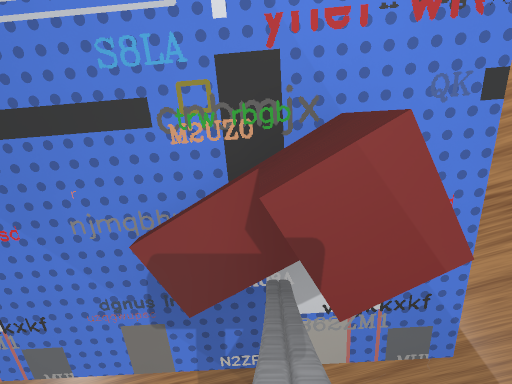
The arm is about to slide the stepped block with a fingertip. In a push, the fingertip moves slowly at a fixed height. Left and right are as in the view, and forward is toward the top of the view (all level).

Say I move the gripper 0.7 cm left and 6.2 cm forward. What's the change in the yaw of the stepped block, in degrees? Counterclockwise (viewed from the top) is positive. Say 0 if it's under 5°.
-8
